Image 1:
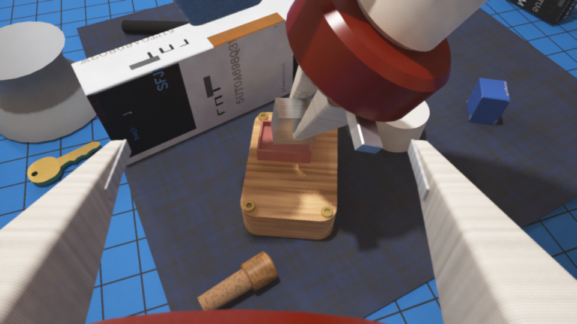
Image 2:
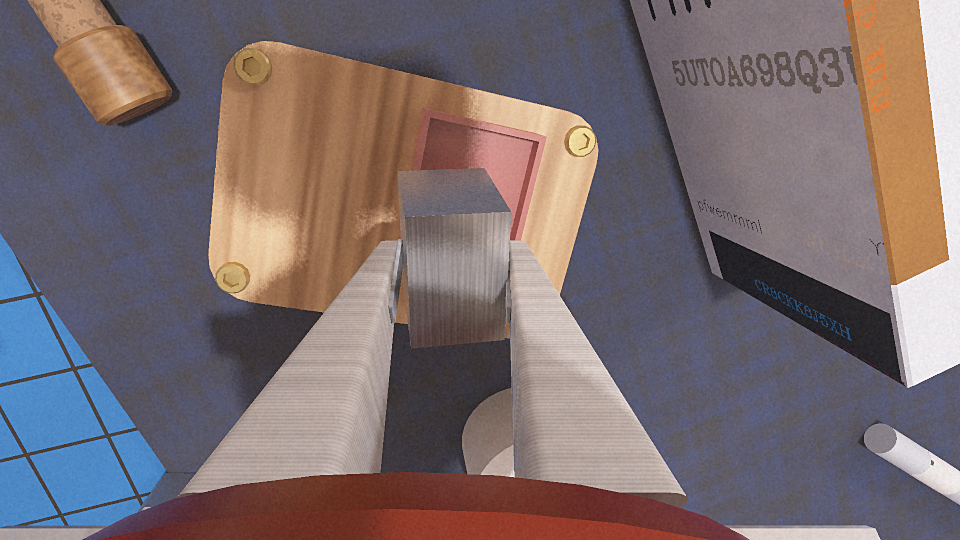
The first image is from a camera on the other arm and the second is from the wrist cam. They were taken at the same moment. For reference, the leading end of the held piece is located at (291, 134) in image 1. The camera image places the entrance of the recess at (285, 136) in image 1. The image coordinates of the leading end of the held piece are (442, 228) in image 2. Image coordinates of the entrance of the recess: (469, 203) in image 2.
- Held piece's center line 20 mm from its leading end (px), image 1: (298, 109)
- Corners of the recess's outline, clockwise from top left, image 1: (263, 121), (310, 124), (309, 152), (258, 149)
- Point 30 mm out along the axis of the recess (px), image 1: (285, 101)
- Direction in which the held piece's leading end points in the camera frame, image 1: [-0.17, 0.63, 0.76]
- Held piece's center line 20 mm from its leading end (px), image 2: (458, 281)
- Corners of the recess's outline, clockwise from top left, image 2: (430, 117), (539, 141), (505, 279), (402, 262)
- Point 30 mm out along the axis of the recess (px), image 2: (496, 243)
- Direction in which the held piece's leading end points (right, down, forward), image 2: [-0.18, -0.47, 0.86]
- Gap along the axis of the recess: 9.4 mm
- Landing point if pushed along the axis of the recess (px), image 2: (438, 217)
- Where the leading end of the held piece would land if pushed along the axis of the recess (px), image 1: (291, 144)
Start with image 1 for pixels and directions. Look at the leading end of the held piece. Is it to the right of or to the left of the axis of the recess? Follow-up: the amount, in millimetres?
Right, 3.7 mm
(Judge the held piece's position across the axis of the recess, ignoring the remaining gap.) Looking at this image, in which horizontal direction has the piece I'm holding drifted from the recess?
To the right.
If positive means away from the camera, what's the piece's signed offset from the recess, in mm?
-6.1 mm
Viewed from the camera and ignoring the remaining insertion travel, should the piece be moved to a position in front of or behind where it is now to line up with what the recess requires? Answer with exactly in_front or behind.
behind
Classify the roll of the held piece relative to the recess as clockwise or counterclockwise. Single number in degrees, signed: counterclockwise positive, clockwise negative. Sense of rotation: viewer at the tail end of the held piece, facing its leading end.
13.0
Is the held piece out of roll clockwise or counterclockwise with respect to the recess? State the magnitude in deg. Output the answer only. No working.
Counterclockwise, 13.0 degrees
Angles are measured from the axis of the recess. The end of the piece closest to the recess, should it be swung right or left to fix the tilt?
It should be swung right.
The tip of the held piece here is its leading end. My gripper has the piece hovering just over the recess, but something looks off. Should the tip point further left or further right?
Further right.
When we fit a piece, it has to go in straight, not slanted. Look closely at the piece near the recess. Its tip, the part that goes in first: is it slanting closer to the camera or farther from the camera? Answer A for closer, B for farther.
A
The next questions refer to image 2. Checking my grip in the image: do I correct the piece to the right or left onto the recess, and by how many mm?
Right, 6.6 mm
